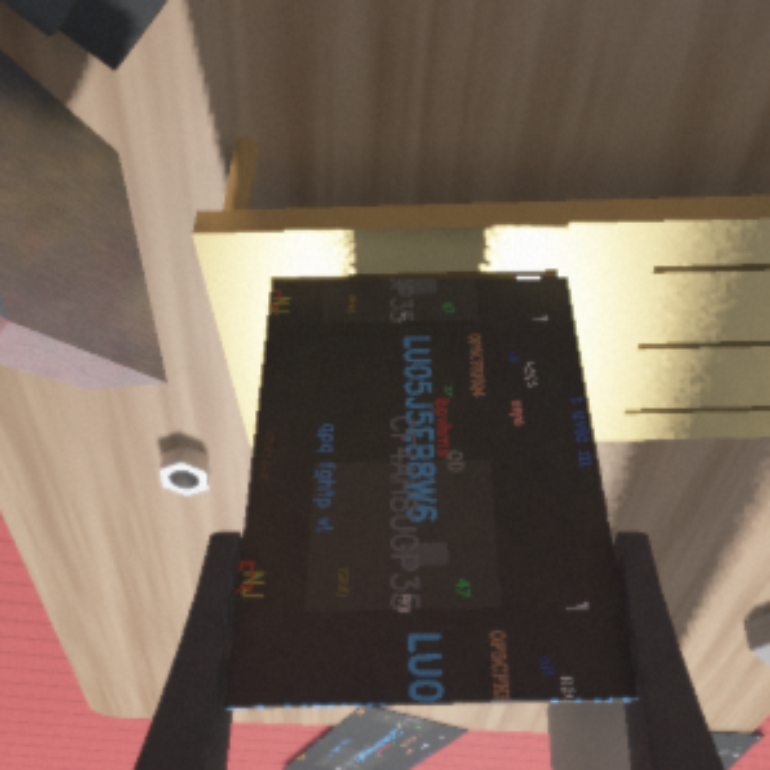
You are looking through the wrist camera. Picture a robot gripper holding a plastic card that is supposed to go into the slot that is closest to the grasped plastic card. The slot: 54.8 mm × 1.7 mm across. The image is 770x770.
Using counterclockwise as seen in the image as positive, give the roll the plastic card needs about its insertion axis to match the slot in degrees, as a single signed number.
2
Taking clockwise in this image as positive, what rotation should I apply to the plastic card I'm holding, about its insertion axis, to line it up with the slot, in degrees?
-2°
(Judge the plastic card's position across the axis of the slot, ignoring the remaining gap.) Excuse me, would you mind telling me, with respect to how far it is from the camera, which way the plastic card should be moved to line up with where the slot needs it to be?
Farther from the camera
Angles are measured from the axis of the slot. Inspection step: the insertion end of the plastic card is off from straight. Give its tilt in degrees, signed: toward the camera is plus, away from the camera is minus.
-2°
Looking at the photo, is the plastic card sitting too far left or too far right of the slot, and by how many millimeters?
Too far right, 1.1 mm
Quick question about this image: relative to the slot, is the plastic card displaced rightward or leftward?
It's displaced rightward.
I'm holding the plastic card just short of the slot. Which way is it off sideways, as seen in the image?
Right.
